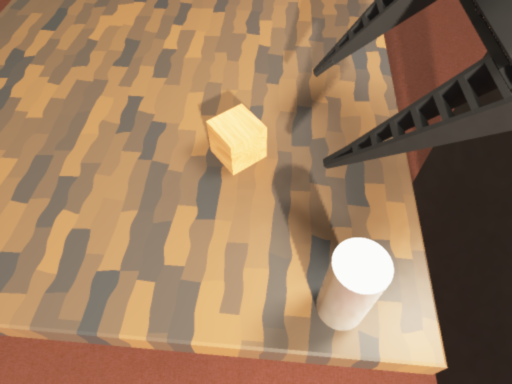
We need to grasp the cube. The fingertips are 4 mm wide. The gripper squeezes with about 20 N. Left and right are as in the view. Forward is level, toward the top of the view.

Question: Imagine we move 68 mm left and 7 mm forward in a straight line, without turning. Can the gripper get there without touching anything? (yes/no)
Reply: yes
